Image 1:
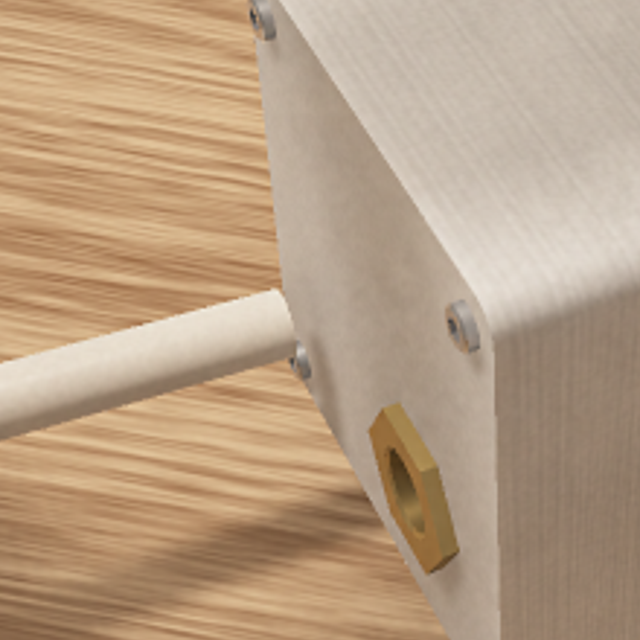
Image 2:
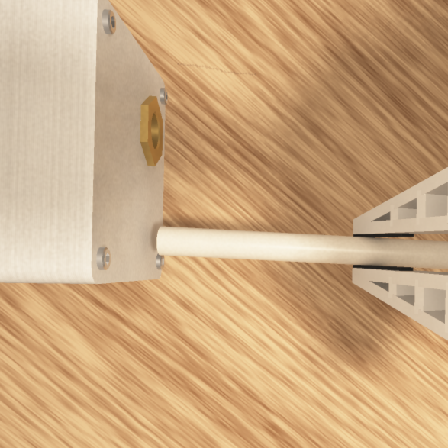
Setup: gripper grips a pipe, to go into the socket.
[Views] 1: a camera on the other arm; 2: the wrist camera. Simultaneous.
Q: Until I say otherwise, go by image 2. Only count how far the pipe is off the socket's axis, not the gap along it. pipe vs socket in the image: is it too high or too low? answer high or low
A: low
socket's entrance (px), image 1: (404, 492)
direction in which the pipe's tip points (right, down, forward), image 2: [-1.00, -0.05, -0.08]
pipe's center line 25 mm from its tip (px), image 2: (248, 245)
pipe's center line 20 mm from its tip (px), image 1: (115, 370)

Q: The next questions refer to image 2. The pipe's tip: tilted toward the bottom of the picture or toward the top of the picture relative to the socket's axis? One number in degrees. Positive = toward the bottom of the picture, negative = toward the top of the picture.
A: -1
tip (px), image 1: (284, 323)
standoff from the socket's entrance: 1.7 mm

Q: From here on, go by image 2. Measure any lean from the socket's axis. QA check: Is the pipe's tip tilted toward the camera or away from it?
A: The tip is tilted 3° away from the camera.

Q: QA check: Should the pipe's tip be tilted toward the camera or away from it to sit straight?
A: The tip should be tilted 3° toward the camera.
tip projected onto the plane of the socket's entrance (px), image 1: (298, 318)
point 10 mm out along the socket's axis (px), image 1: (317, 525)
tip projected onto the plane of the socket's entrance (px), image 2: (154, 240)
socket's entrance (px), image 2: (155, 131)
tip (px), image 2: (160, 240)
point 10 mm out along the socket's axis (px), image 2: (191, 132)

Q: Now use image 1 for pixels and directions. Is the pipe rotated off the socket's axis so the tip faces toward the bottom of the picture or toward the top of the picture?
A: down

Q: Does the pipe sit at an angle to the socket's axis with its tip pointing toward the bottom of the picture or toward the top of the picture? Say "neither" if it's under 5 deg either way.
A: neither
